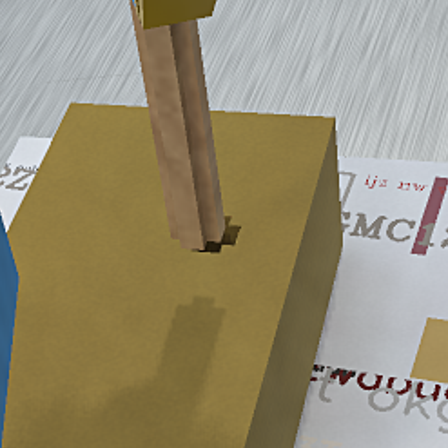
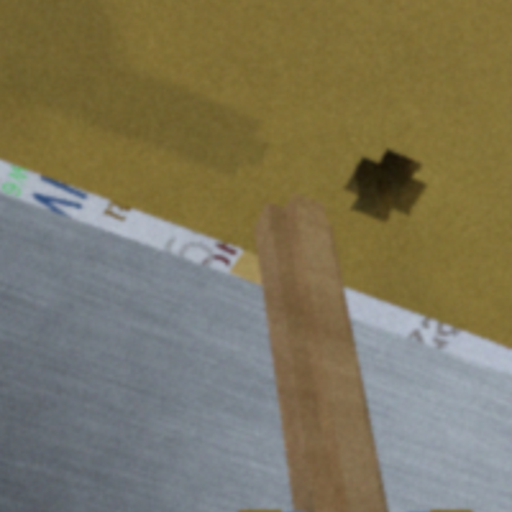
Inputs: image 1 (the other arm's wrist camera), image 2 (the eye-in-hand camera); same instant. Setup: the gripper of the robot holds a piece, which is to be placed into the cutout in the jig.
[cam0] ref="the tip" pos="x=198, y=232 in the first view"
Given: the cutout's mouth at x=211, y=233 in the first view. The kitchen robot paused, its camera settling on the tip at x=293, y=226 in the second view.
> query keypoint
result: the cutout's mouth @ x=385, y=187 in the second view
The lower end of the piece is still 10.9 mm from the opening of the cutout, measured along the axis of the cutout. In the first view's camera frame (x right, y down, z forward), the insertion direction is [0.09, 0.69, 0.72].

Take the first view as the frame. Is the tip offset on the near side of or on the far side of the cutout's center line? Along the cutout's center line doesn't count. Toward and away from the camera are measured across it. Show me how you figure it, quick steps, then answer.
The first view: tip at x=198, y=232, cutout at x=211, y=233
The second view: tip at x=293, y=226, cutout at x=385, y=187
Let g be the gap along the axis, d the offset away from the first view's camera, and s the offset to the right in the first view
s ≈ -2.0 mm
In the first view it looks 0.4 mm out along the axis: 0.75 g + 0.67 d = 0.4
In the second view it looks -10.3 mm across the axis (right is positive): 0.94 d - 0.34 s = -10.3
Solving: g = 11.0 mm, d = -11.7 mm
Final answer: Near side

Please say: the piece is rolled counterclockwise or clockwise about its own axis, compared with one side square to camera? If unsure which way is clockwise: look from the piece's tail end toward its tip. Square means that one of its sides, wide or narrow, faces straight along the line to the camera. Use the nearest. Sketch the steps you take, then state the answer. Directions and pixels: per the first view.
Across its tip, its midline runs from x=174, y=231 to x=222, y=234
Square to the camera, that would run from x=173, y=236 to x=223, y=229
So it's rolled about 19° clockwise
Final answer: Clockwise

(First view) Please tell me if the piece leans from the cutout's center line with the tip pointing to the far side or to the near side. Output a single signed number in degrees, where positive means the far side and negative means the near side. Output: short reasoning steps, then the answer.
Tip at x=198, y=232
30 mm back along its center line: x=171, y=58
If it were straight, that would be at x=169, y=63
The difference has a component of 5.2 px to the far side
At about 4.37 px/mm, that's 5.2 / 4.37 = 1.2 mm
Its tail end leans asin(1.2 / 30) = 2° that way, so its tip points to the near side
Final answer: -2
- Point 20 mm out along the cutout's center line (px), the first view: x=195, y=133
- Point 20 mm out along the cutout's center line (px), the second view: x=408, y=305
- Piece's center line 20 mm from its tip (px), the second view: x=315, y=361
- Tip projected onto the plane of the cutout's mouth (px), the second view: x=286, y=164
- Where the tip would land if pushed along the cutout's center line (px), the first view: x=207, y=285

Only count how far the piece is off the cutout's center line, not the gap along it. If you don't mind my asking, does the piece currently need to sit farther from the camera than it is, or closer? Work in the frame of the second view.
farther

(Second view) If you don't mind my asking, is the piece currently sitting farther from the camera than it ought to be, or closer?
closer
